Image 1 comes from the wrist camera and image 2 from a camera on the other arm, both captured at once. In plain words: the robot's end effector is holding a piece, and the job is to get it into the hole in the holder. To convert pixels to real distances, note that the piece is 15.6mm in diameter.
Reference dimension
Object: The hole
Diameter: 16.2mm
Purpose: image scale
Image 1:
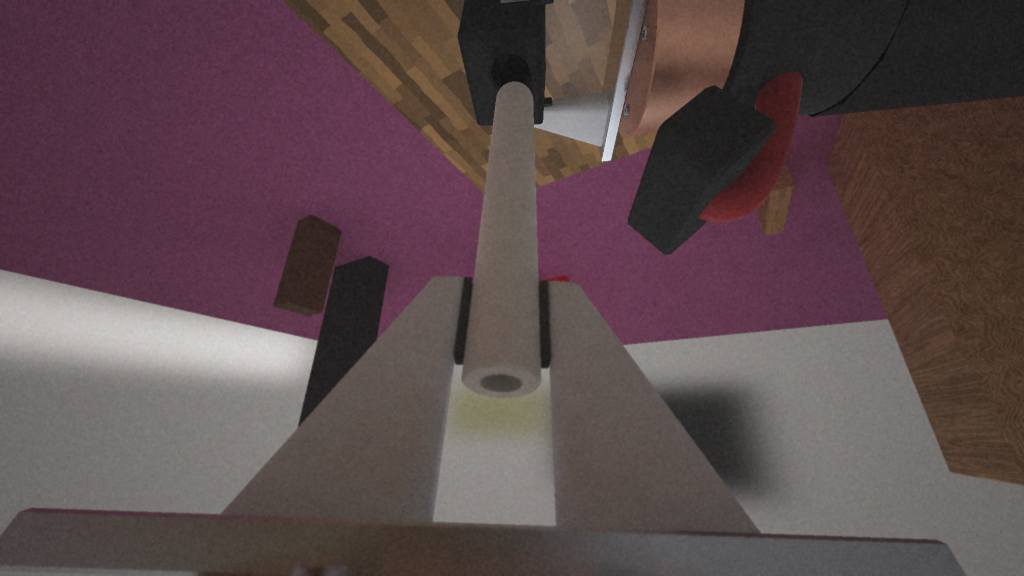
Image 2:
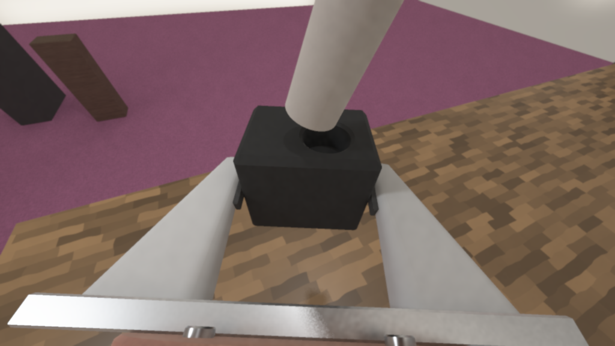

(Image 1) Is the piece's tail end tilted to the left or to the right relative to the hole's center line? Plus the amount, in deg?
1° right
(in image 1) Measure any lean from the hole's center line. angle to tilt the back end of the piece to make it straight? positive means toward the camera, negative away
-17°
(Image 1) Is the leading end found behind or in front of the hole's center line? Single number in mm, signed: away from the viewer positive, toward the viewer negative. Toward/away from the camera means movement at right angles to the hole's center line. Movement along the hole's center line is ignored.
4.9
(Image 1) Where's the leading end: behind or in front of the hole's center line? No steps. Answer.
behind
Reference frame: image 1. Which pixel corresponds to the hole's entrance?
(509, 74)
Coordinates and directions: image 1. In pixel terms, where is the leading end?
(514, 101)
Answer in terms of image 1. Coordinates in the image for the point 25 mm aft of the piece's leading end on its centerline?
(513, 131)
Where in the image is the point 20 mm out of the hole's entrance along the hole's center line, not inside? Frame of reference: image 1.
(506, 109)
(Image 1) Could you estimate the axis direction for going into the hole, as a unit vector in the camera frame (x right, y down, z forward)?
[0.07, -0.93, 0.37]
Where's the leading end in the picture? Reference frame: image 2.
(311, 112)
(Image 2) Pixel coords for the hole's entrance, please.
(326, 135)
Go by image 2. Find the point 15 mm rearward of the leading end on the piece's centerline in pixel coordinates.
(332, 60)
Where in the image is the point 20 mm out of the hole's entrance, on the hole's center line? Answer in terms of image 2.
(334, 71)
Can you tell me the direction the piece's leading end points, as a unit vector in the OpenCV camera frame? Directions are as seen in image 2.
[-0.32, 0.59, 0.74]
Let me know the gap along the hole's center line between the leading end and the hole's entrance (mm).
9.3
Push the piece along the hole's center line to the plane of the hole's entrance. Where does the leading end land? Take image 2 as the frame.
(310, 138)
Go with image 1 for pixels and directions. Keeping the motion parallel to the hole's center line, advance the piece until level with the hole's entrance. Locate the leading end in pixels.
(516, 86)
